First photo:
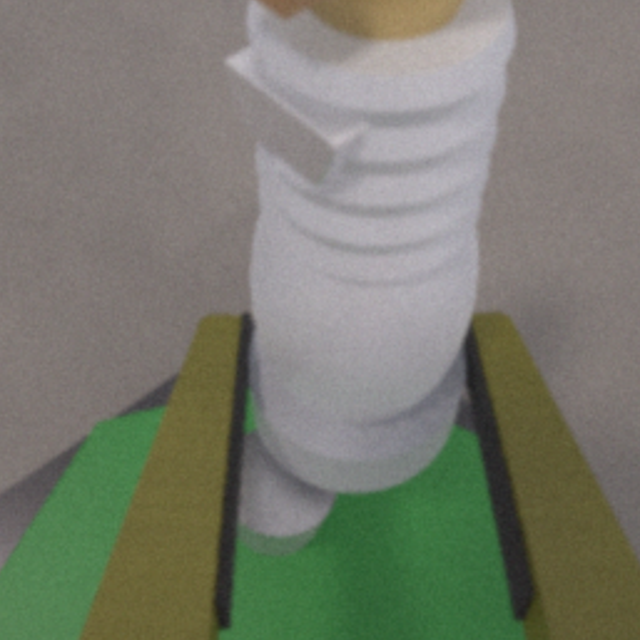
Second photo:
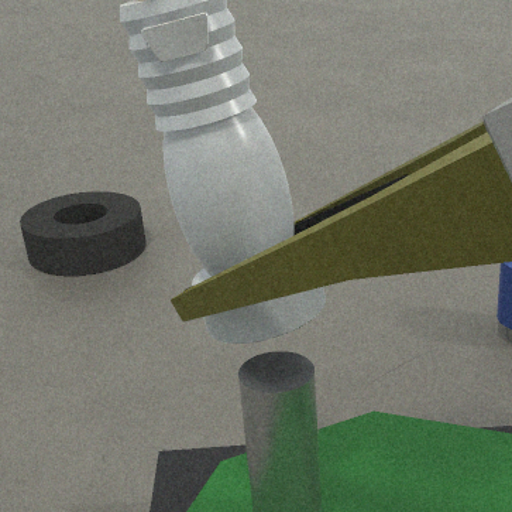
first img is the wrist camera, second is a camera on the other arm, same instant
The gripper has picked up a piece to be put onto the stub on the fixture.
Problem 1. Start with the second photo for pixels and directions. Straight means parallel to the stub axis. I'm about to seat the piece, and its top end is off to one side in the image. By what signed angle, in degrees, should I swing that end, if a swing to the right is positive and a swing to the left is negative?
11°

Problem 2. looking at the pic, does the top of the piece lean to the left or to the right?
left

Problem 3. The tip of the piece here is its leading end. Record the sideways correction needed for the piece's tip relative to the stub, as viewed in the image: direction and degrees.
Left, 11°

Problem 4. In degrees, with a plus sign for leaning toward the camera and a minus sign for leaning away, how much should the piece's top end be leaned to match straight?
+6°

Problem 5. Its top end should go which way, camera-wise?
Toward the camera.

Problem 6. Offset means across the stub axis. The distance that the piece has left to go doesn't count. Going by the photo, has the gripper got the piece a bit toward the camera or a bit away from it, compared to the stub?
A bit away from the camera, 11.4 mm.

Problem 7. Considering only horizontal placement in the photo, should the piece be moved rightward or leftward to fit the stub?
It should be moved rightward.
